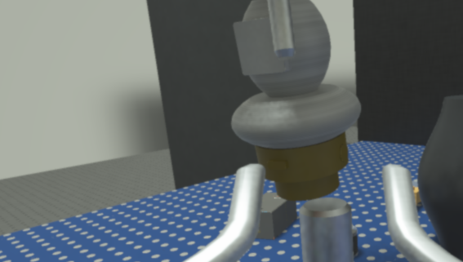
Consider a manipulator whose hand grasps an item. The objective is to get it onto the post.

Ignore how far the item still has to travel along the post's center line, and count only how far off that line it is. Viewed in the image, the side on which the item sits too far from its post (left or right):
Left
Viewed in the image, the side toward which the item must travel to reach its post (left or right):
Right
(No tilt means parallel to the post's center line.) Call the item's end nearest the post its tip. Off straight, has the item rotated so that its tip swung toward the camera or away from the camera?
Away from the camera
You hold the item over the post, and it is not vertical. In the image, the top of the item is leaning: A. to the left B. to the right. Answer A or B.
A
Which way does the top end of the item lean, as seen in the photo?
Left
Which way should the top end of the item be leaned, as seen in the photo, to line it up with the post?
Right
